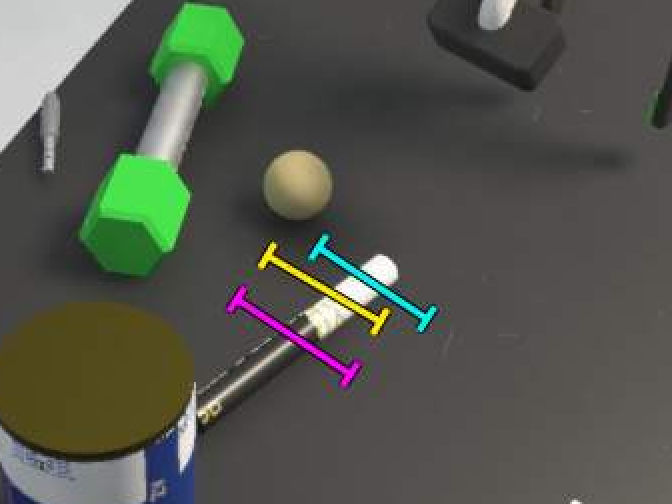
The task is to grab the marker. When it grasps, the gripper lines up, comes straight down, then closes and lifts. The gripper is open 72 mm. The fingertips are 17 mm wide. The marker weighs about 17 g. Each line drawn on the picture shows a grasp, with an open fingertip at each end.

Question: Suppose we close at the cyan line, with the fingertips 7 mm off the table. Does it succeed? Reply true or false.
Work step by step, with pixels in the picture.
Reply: Open fingertips: (318, 247) and (426, 318)
Way in: clear.
The fingers overlap it by 9 mm from their tips.
Width at the pads: 16 mm
Once gripped, the pads press on it head-on.
Weight: about 17 g
Center of mass: (294, 339), 58 mm horizontally from the middle of where it's gripped
The pads can hold that.
Answer: true
